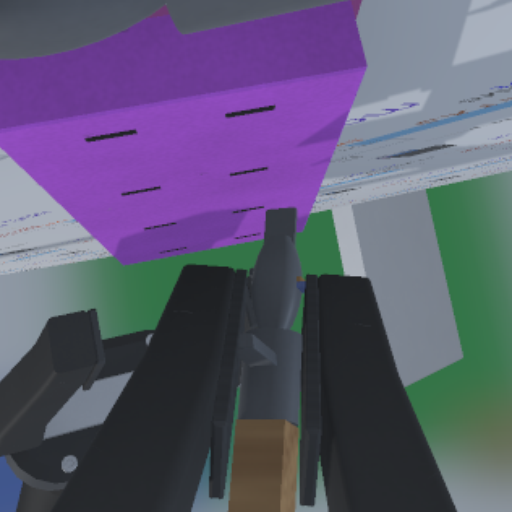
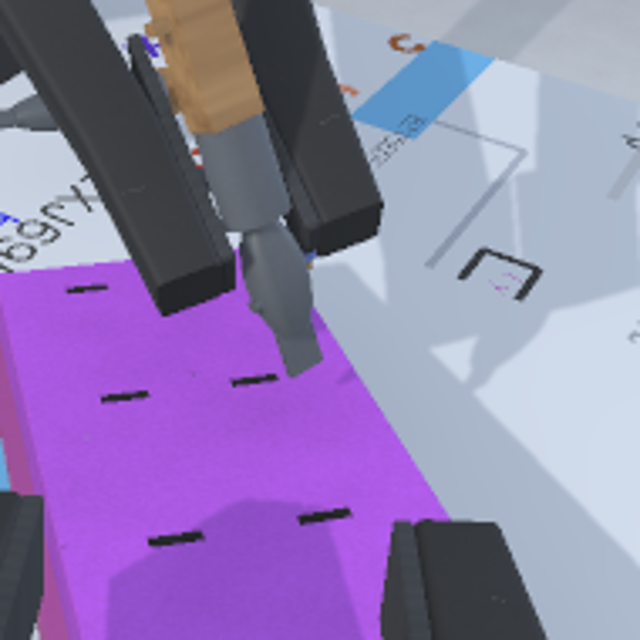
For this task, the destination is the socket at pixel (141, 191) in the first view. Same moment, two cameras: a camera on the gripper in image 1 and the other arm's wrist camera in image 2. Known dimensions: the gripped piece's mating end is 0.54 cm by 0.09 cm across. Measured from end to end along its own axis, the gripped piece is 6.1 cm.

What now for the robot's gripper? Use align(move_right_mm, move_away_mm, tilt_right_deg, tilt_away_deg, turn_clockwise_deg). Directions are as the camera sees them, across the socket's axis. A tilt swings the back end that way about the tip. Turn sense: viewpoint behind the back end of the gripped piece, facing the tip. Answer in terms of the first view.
align(-22.4, -7.6, 15, 13, 21)
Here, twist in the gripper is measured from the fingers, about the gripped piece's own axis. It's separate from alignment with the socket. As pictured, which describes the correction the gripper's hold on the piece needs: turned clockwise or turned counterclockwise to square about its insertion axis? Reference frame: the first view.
It needs to be turned clockwise.
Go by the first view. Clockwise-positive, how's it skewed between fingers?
-21°
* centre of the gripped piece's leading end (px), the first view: [281, 209]
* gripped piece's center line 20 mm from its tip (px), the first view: [274, 327]
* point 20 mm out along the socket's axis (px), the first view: [158, 318]
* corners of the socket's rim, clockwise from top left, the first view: [121, 193], [159, 186], [160, 188], [122, 195]
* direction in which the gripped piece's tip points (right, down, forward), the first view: [0.07, -0.83, 0.56]
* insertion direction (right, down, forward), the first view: [-0.19, -0.92, 0.35]
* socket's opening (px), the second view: [124, 396]
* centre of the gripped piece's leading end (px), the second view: [306, 369]
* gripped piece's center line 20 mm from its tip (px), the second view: [260, 226]
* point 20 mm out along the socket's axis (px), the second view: [120, 261]
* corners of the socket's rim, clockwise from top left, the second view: [100, 396], [146, 390], [148, 397], [103, 402]
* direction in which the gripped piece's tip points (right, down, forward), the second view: [0.30, 0.92, 0.23]
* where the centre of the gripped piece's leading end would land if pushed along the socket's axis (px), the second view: [304, 405]
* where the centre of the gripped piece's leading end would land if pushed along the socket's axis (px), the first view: [275, 177]
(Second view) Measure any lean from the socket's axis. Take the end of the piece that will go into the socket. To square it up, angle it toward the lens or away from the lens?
Away from the lens
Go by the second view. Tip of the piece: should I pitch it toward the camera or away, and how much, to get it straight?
Away, 9°
